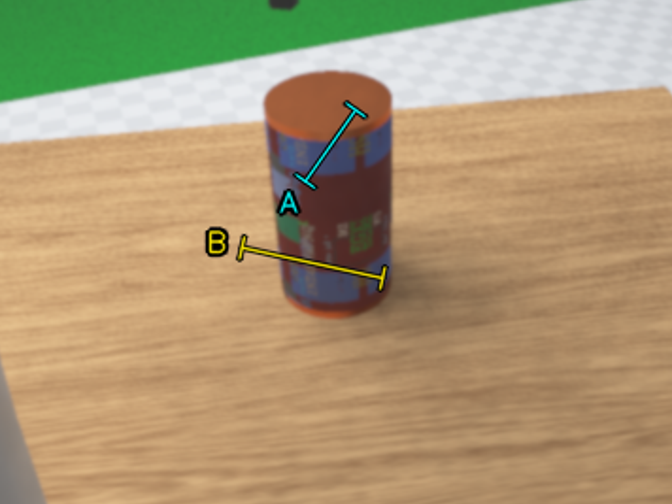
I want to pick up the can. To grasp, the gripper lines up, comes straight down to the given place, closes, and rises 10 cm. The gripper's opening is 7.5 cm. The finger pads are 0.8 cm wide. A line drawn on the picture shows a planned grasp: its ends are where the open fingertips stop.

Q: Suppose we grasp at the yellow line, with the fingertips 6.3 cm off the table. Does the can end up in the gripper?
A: No.
